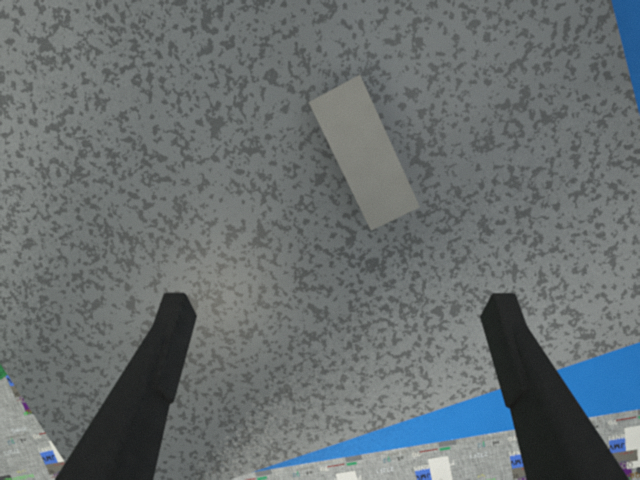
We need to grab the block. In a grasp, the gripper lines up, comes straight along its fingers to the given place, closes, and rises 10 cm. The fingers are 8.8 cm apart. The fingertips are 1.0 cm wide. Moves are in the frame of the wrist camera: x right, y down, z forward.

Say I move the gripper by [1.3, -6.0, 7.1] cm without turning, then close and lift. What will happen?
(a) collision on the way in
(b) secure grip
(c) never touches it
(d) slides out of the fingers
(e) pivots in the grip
b
